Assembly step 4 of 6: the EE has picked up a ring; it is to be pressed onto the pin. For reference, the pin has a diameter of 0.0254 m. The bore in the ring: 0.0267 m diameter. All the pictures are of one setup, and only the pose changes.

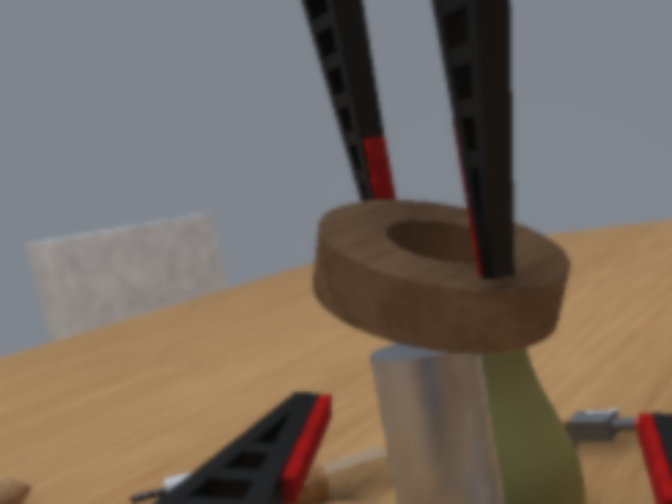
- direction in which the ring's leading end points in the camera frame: [-0.18, 0.90, 0.40]

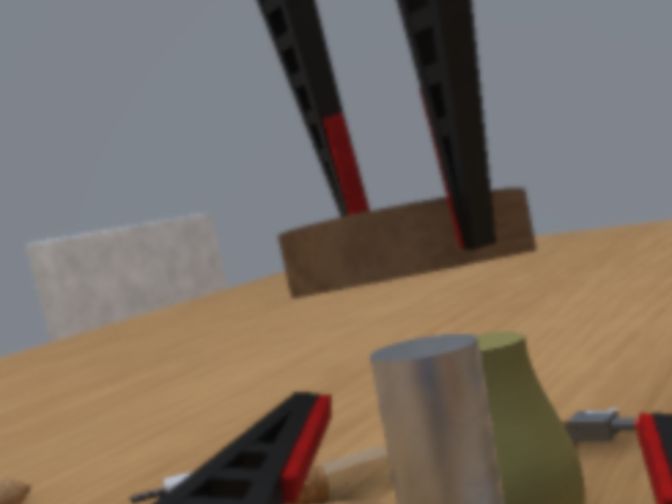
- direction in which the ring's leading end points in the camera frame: [0.19, 0.98, 0.10]

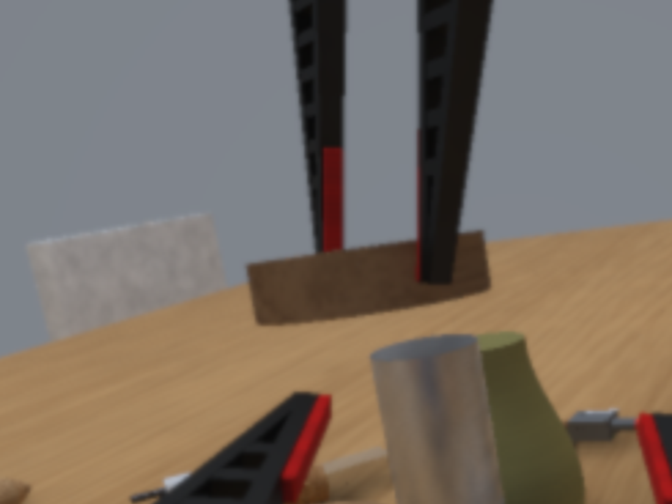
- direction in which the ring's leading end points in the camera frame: [0.14, 0.98, 0.13]

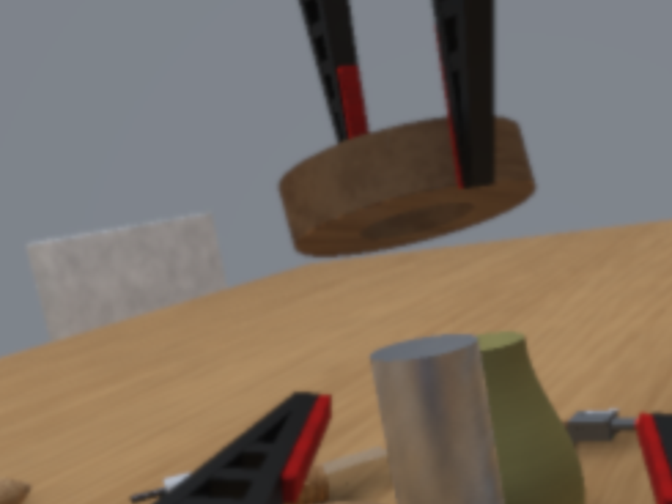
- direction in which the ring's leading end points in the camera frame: [0.26, 0.96, -0.05]

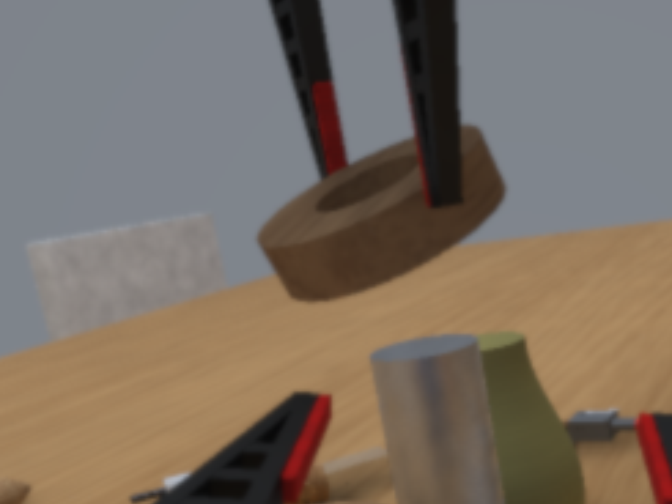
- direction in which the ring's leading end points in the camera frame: [0.40, 0.82, 0.42]

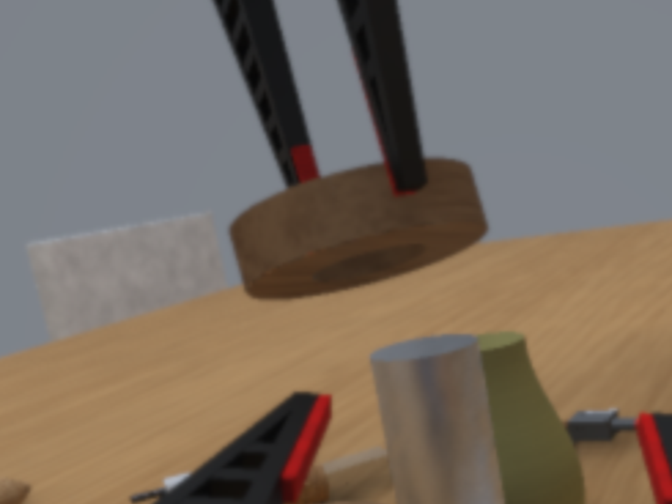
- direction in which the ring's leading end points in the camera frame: [0.28, 0.96, -0.06]
